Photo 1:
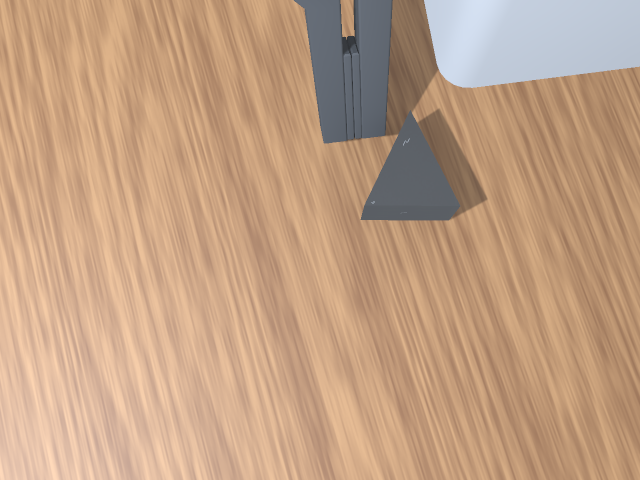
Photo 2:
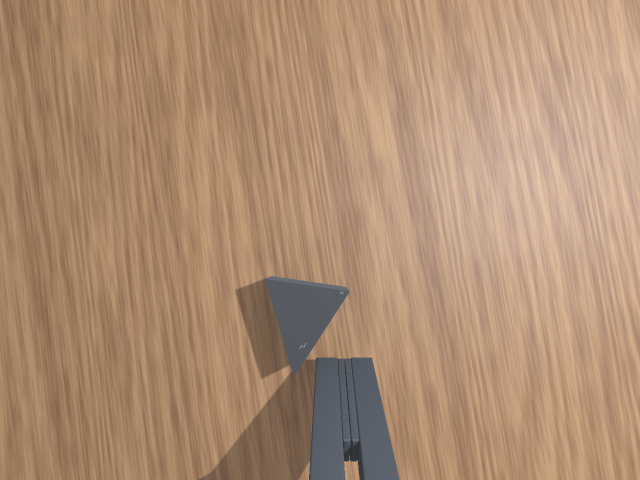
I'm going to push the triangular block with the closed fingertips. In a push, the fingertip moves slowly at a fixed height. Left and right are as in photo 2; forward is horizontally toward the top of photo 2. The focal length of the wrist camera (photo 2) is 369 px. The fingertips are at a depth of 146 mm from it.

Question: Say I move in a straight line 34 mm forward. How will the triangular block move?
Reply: It slides, and turns counterclockwise by about 25° (seen from above).

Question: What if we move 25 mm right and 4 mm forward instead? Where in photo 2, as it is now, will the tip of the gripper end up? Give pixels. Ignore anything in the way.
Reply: [405, 357]
